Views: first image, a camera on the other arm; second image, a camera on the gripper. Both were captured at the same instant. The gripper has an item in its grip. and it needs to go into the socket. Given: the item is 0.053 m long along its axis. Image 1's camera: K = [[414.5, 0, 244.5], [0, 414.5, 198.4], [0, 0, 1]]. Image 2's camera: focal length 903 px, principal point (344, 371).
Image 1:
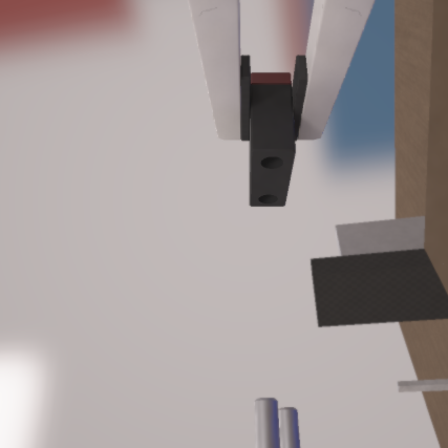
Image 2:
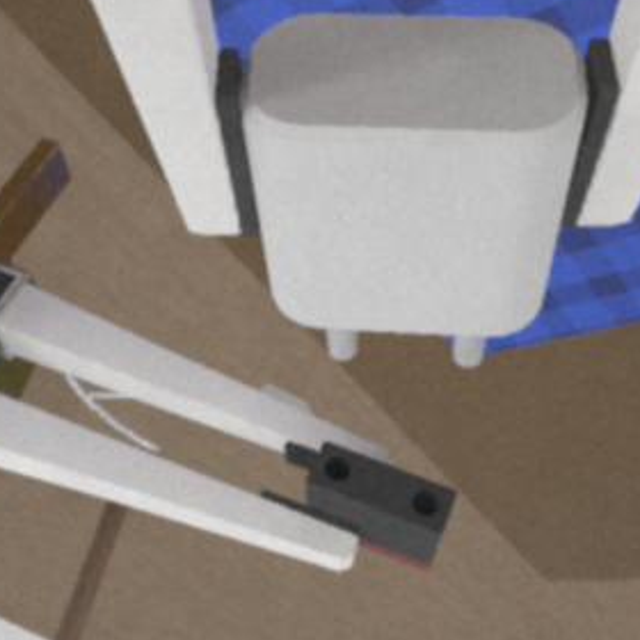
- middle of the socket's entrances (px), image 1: (270, 182)
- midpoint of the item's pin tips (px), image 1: (277, 403)
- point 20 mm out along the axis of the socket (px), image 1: (272, 256)
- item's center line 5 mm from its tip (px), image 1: (279, 432)
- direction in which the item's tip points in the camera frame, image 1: [-0.02, -0.85, 0.53]
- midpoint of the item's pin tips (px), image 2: (405, 353)
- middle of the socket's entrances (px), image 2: (381, 486)
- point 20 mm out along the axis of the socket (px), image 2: (388, 442)
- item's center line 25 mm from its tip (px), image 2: (407, 245)
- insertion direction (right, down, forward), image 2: [-0.03, 0.50, 0.86]
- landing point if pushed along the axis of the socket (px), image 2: (382, 485)
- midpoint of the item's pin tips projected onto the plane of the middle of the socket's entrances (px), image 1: (270, 182)

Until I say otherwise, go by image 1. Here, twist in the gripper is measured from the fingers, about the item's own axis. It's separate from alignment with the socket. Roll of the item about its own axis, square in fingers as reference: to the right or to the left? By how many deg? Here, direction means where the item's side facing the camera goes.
5.9° right

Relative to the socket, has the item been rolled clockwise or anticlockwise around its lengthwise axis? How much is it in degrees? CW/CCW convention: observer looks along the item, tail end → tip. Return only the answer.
16.9° anticlockwise

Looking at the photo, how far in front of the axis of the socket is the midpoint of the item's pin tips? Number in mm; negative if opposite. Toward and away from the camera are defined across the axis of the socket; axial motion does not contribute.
0

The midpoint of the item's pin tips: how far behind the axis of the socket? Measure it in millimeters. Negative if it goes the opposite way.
0

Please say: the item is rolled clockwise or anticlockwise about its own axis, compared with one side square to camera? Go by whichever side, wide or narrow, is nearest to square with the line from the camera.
anticlockwise

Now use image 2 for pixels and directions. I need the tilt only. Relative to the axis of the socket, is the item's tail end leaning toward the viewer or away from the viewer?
away

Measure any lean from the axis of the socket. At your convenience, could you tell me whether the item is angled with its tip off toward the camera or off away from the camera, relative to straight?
Toward
